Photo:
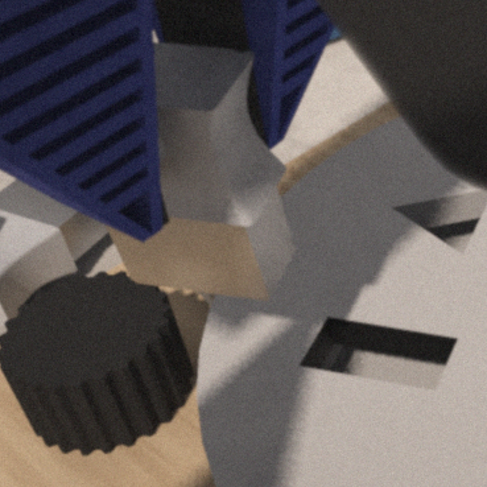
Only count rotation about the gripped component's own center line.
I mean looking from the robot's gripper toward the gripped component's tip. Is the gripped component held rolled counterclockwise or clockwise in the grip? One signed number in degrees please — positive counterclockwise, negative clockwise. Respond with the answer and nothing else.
+18
